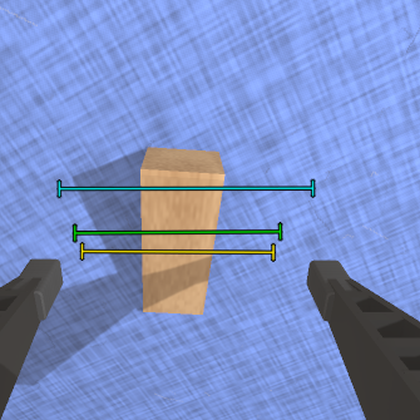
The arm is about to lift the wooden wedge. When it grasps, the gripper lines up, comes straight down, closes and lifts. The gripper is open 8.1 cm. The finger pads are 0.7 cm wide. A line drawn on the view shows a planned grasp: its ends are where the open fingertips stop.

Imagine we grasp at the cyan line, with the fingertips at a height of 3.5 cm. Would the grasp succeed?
No
